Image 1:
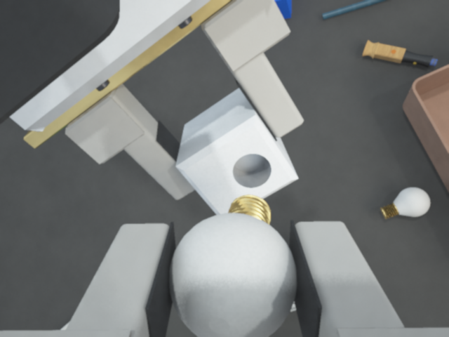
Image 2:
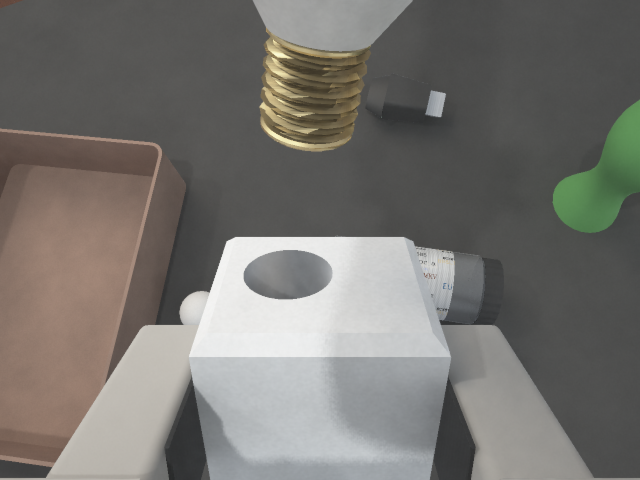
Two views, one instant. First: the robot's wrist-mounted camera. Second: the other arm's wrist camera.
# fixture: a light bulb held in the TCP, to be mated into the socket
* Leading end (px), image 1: [250, 212]
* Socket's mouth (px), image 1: [252, 171]
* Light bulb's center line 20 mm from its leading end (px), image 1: [240, 247]
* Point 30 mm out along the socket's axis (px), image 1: [261, 216]
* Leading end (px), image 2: [306, 127]
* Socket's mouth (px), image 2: [288, 272]
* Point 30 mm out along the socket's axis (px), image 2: [281, 94]
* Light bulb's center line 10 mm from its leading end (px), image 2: [315, 60]
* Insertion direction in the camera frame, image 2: [0.00, 0.87, 0.50]
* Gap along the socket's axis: 25 mm
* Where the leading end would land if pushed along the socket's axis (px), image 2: [308, 273]
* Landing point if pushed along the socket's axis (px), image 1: [244, 175]
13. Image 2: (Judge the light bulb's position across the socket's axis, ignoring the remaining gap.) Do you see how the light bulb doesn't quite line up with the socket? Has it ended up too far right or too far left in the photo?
It's ended up too far right.
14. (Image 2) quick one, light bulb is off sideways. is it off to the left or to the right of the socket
to the right
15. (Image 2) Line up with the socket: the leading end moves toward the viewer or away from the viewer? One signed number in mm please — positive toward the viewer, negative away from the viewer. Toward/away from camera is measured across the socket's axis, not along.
0
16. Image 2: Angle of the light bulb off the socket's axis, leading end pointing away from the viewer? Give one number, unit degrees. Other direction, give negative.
12.0
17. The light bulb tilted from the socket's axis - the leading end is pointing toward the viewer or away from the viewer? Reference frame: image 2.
Away
